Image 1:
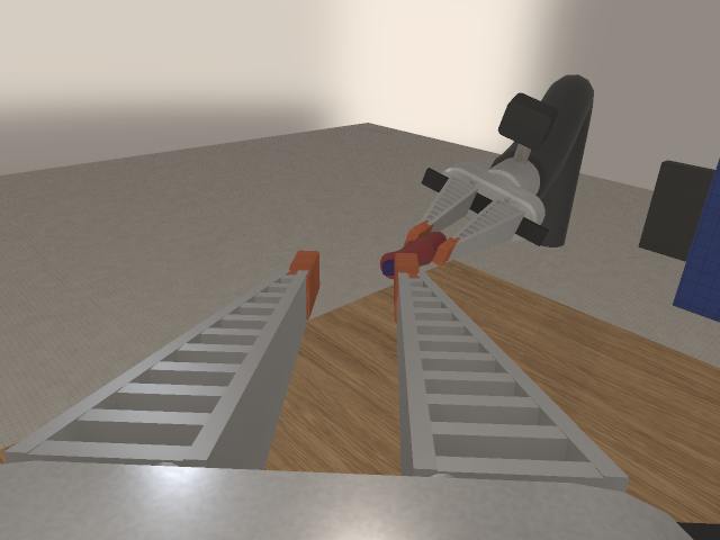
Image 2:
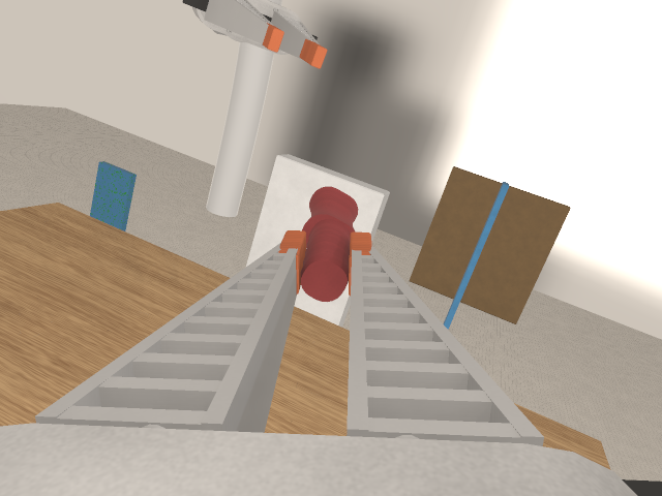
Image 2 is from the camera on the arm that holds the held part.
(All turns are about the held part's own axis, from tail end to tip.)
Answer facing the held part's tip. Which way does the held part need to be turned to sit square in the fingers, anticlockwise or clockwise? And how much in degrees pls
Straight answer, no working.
30° clockwise

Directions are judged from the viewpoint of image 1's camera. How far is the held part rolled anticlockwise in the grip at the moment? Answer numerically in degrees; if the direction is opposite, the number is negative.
30

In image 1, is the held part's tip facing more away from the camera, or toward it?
toward
